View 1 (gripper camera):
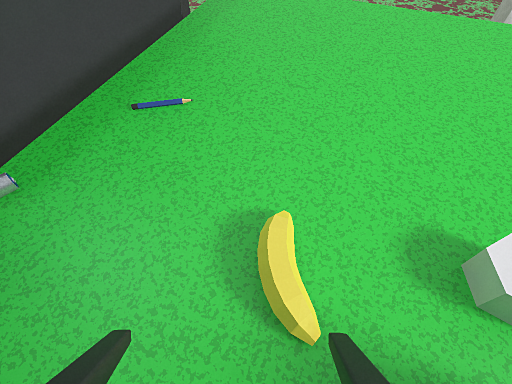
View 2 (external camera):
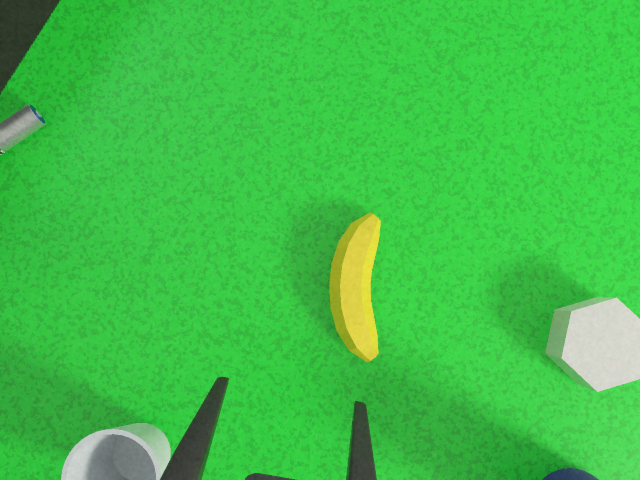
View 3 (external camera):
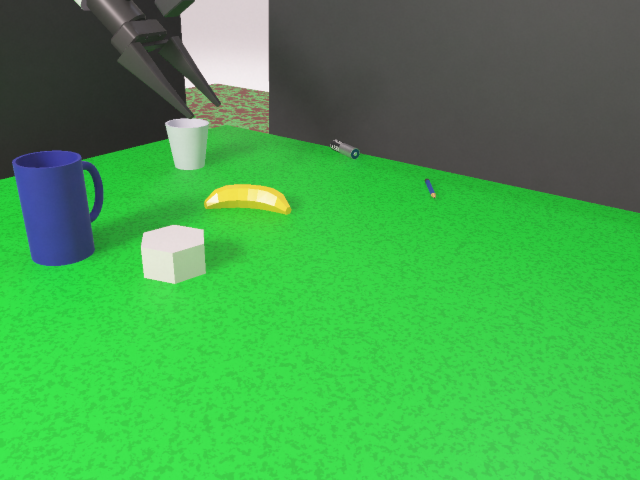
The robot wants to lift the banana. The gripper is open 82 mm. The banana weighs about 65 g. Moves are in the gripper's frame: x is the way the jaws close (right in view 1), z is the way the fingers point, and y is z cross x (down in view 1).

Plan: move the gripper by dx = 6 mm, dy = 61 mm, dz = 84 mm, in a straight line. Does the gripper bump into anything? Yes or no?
No

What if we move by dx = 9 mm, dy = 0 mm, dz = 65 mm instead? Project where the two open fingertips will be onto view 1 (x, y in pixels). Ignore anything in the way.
(189, 271) and (317, 273)

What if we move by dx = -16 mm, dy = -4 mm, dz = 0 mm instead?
(90, 325) and (289, 328)
